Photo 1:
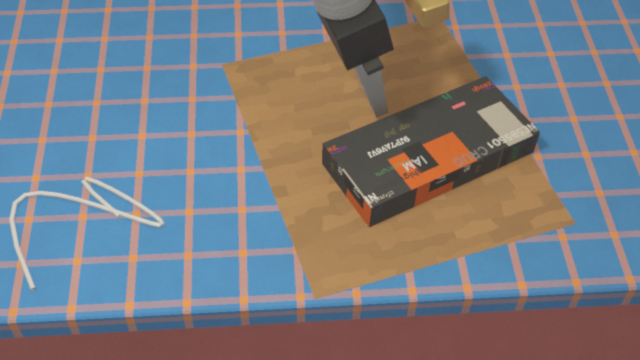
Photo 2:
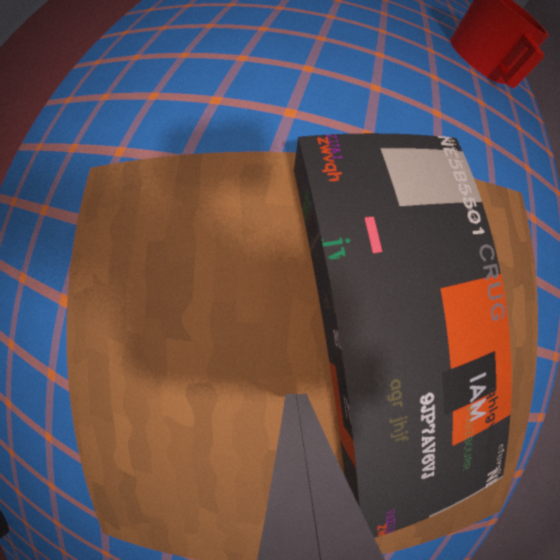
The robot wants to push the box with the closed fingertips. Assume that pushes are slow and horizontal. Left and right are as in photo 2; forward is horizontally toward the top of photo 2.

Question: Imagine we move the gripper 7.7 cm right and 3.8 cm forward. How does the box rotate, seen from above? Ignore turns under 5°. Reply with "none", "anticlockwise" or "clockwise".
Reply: none

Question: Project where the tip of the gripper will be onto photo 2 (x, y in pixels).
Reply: (445, 316)
